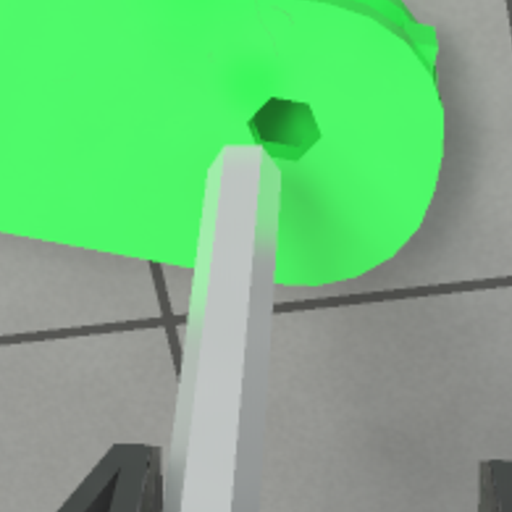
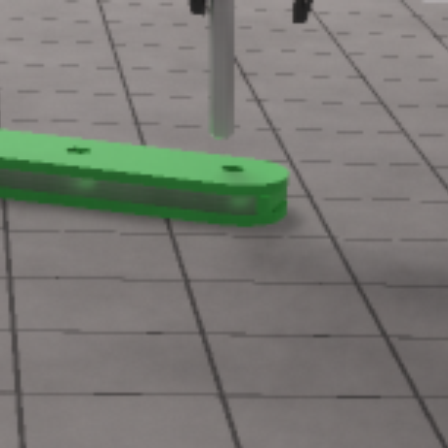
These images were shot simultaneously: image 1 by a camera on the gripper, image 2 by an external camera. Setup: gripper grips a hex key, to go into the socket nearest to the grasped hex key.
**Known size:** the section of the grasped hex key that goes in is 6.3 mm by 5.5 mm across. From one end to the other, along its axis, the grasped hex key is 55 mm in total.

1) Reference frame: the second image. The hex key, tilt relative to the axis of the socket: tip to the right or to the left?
right

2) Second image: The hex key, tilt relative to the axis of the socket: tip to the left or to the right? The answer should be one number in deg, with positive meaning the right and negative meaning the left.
+2

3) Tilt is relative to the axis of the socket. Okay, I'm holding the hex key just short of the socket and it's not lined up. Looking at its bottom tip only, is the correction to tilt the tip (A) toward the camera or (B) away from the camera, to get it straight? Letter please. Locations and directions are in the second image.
A

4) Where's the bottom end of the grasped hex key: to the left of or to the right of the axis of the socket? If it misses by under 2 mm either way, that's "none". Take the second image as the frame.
left

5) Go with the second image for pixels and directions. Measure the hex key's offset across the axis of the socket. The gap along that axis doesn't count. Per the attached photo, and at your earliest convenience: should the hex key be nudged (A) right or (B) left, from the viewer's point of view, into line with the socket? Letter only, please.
A

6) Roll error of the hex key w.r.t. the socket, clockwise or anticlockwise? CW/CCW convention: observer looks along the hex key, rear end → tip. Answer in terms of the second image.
anticlockwise
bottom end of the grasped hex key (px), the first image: (244, 168)
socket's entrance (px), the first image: (284, 129)
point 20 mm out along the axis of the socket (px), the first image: (278, 246)
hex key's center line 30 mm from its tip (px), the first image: (217, 445)
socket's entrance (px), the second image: (232, 168)
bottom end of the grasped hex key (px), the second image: (221, 134)
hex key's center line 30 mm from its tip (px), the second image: (221, 18)
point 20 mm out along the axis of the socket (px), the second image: (235, 89)
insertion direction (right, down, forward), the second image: [-0.08, 0.89, 0.44]
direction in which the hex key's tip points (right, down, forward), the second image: [-0.06, 0.80, 0.59]
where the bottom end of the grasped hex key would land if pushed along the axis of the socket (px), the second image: (220, 167)
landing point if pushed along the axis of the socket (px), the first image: (249, 124)
